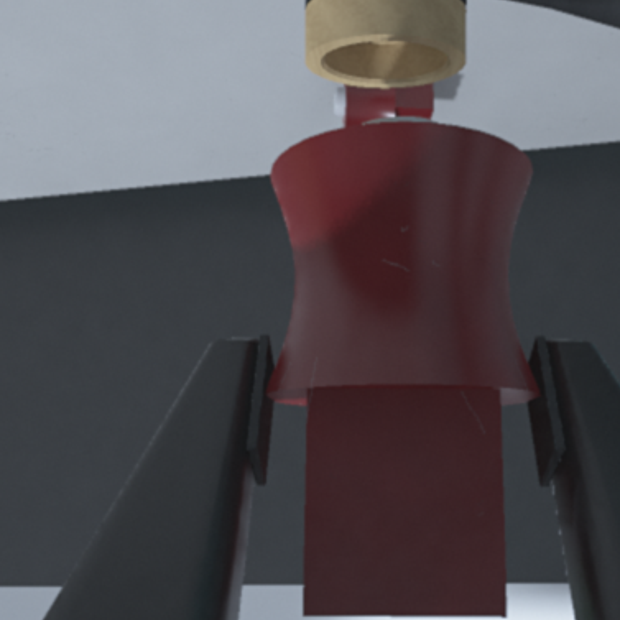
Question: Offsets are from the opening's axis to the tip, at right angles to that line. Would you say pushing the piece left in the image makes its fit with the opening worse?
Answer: No

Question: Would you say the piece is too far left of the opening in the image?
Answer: No

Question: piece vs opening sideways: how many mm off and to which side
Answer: 2.5 mm, right

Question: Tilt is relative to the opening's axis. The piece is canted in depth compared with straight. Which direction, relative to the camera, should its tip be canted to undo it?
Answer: Toward the camera

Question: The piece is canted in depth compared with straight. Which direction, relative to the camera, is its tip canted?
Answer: Away from the camera
